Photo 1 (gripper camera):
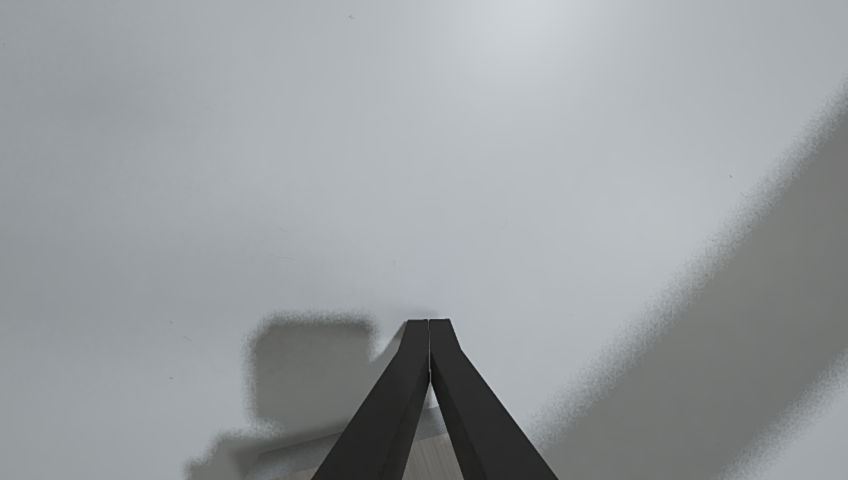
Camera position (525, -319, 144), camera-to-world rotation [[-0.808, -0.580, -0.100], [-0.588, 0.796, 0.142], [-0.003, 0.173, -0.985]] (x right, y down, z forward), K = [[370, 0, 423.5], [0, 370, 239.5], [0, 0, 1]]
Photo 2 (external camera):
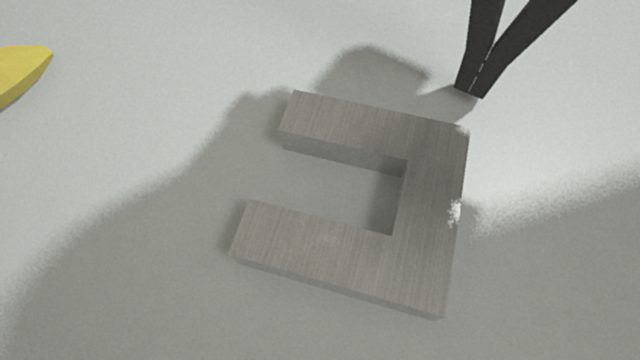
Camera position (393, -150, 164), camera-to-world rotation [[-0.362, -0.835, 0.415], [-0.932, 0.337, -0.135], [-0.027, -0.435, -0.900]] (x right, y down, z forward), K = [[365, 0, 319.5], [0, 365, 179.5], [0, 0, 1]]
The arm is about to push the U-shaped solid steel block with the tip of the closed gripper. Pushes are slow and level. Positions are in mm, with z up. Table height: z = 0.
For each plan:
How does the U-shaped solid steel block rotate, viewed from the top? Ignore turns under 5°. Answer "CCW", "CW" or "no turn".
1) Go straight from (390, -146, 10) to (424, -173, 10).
no turn
